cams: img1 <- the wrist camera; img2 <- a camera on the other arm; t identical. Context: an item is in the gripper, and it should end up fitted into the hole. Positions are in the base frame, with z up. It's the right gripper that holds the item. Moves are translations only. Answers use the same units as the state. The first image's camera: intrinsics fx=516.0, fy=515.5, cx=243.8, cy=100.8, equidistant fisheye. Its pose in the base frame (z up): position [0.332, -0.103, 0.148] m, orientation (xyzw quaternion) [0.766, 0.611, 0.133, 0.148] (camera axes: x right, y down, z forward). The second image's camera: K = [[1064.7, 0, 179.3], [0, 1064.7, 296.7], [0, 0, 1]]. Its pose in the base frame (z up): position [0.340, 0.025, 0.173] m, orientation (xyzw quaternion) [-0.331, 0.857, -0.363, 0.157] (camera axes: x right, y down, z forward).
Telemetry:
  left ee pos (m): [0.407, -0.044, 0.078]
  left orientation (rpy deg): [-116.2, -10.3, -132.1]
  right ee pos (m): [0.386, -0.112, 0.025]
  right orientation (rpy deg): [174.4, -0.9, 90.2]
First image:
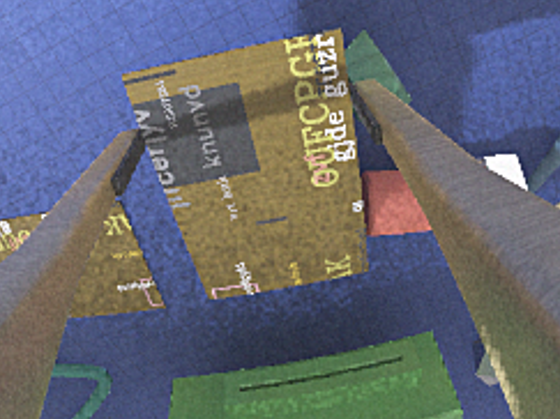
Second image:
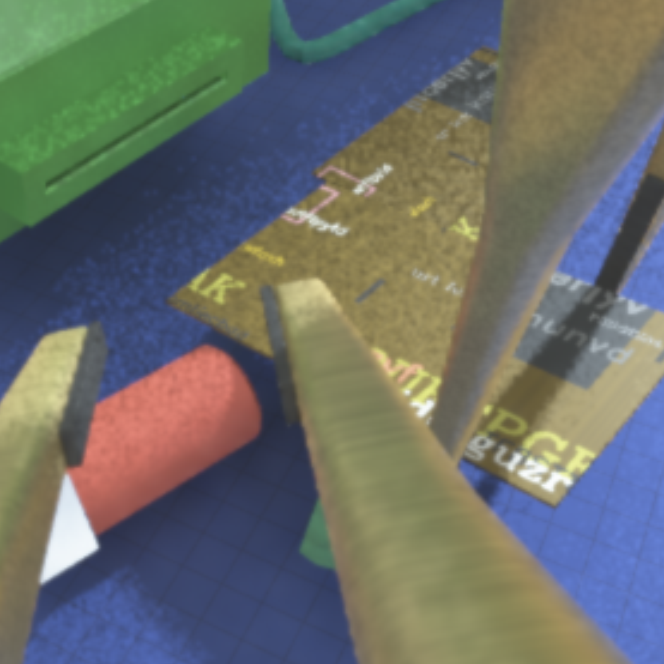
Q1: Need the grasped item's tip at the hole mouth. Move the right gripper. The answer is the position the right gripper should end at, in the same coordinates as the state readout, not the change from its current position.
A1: [0.413, -0.107, 0.044]
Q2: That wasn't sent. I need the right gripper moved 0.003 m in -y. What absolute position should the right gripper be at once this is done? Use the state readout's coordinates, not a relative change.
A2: [0.386, -0.115, 0.025]
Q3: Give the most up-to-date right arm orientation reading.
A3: [174.4, -0.9, 90.2]
